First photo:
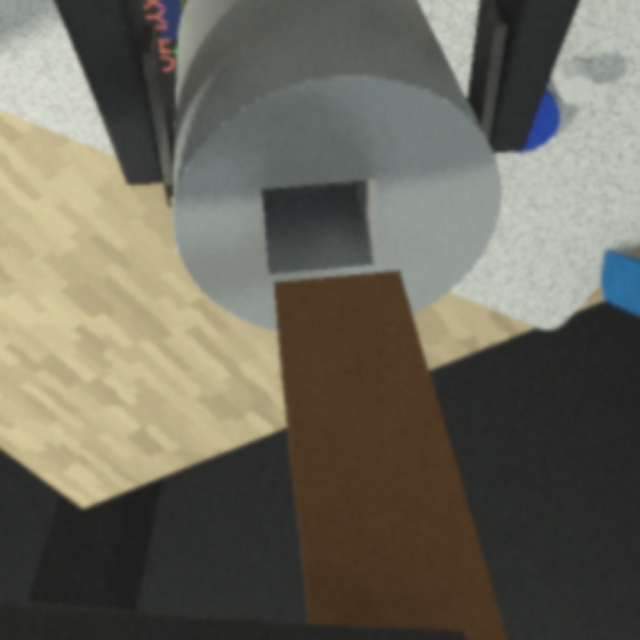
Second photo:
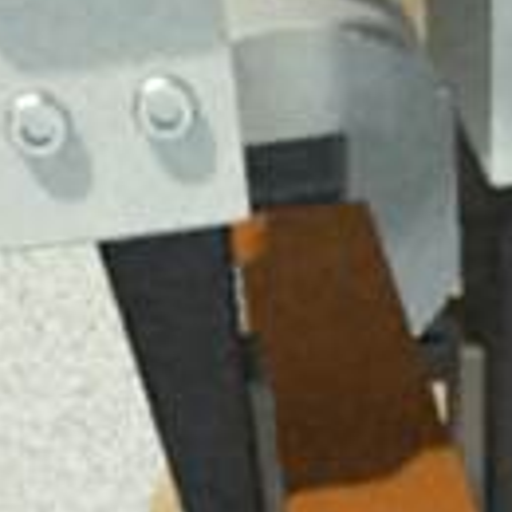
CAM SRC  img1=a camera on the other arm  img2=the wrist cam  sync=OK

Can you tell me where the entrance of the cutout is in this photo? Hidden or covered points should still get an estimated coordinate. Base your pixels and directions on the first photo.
[320, 228]
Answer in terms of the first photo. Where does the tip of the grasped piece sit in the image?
[337, 320]
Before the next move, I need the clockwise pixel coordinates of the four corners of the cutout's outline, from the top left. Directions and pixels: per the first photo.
[261, 189], [376, 178], [374, 264], [268, 274]
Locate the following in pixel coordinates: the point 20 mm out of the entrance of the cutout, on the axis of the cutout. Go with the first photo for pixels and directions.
[338, 328]
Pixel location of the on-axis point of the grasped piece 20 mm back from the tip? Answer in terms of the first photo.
[362, 451]
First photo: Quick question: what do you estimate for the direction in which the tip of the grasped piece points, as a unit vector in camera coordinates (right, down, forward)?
[-0.07, -0.63, 0.78]
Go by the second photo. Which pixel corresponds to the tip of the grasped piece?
[304, 271]
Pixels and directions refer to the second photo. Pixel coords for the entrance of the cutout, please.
[288, 202]
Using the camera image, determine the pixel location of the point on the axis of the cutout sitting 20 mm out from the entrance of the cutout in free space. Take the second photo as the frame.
[307, 277]
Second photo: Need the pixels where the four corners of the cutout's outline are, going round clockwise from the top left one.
[217, 148], [347, 131], [355, 253], [233, 270]
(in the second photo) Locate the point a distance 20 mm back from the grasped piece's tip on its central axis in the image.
[327, 359]
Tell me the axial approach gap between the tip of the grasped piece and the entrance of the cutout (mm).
18
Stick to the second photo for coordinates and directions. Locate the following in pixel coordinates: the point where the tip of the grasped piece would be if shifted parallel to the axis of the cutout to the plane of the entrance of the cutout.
[287, 202]
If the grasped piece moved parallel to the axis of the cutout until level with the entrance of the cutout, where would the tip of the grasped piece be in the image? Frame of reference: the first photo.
[320, 229]
